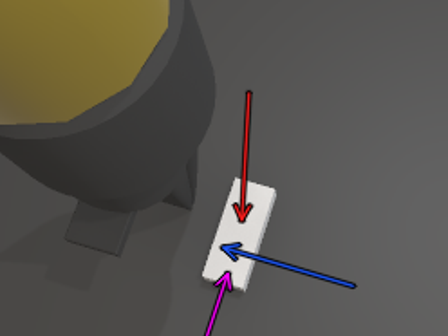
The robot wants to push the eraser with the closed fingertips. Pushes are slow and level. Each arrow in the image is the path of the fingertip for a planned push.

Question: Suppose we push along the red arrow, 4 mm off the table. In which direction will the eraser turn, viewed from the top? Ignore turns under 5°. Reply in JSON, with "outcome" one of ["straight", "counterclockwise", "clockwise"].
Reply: {"outcome": "straight"}
